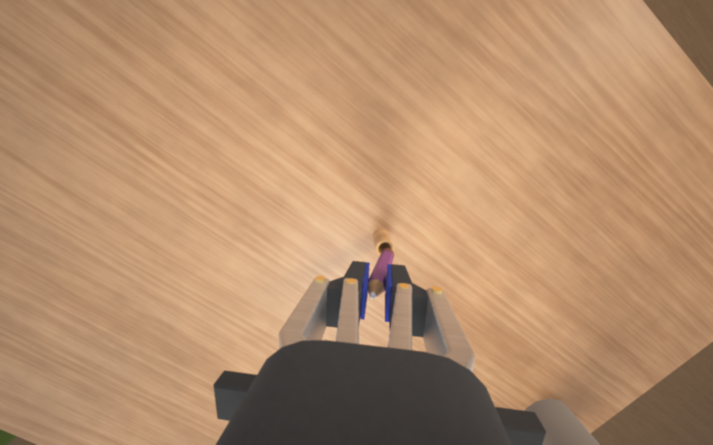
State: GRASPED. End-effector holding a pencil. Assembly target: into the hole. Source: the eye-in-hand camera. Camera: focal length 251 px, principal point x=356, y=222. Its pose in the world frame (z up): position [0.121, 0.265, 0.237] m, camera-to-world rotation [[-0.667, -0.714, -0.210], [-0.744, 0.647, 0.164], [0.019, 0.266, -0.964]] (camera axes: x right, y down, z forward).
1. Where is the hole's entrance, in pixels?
x=385, y=249
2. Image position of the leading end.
x=387, y=254
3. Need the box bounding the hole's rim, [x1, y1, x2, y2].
[378, 242, 391, 255]
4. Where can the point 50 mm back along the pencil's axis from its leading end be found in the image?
x=380, y=274
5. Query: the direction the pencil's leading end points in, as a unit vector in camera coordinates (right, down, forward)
[0.21, -0.13, 0.97]
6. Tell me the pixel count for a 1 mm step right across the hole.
1.2
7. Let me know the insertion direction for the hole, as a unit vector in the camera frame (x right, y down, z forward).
[-0.02, -0.27, 0.96]
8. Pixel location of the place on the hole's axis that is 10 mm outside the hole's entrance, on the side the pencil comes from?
x=386, y=253
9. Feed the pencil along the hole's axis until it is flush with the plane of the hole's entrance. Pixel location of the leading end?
x=386, y=250
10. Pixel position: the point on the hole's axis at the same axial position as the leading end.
x=386, y=253
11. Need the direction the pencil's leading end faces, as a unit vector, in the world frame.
[-0.25, -0.08, -0.96]
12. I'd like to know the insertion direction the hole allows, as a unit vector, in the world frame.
[0.00, 0.00, -1.00]
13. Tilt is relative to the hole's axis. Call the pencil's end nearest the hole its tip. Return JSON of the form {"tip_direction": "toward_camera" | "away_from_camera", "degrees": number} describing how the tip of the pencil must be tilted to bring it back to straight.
{"tip_direction": "toward_camera", "degrees": 12}
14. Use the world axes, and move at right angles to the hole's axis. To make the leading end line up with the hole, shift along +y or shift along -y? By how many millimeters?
0 mm
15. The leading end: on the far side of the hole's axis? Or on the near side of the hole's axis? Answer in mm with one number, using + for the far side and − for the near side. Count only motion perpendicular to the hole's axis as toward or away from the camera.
2
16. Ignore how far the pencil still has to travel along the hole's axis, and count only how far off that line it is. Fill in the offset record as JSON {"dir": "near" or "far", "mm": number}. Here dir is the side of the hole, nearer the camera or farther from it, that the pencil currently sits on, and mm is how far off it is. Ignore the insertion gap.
{"dir": "far", "mm": 2}
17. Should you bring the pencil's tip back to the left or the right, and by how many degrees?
The left, 10°
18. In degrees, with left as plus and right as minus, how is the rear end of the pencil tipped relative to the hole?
+10°
